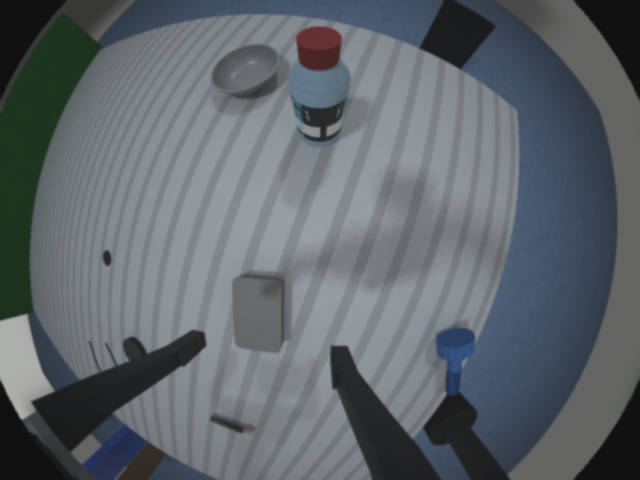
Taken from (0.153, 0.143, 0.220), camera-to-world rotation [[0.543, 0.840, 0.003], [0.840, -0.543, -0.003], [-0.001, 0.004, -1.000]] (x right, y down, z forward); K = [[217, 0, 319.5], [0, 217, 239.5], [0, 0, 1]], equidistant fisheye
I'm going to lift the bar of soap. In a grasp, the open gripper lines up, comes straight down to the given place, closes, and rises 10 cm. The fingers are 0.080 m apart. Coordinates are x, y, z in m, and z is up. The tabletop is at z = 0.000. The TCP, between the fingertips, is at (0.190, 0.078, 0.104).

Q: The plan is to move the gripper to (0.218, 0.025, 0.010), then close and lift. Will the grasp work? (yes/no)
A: no

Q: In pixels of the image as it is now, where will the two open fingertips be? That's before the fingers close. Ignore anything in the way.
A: (228, 342) and (298, 350)

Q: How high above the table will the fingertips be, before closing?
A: 0.010 m
